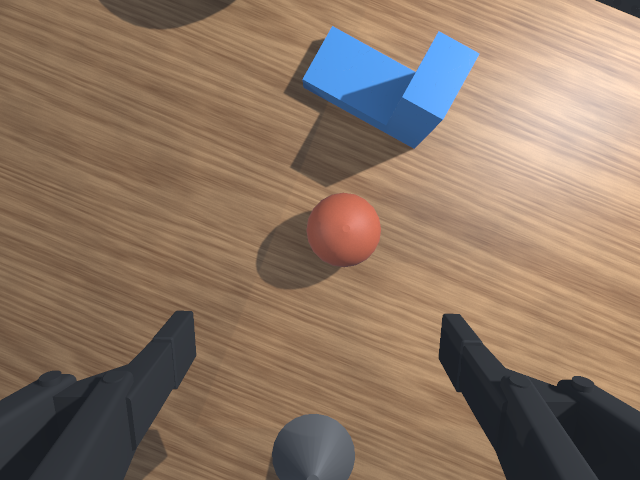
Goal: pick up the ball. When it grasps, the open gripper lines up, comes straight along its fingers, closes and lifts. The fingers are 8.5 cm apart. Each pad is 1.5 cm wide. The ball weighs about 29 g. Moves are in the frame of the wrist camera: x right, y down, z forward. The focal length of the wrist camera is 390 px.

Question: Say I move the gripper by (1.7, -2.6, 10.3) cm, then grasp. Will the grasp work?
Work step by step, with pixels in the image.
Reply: Open fingertips: (277, 251) and (416, 252)
Their height above the table: 2.3 cm
Way in: clear.
The fingers overlap it by 1.7 cm from their tips.
Width at the pads: 4.2 cm
Once gripped, the pads press on it about 20° from head-on.
Weight: about 29 g
Center of mass: (343, 230)
The pads can hold that.
Answer: Yes

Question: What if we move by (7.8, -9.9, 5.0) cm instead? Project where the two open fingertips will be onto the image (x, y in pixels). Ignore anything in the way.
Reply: (392, 101) and (571, 103)

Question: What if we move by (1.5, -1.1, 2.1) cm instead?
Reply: (249, 294) and (461, 296)
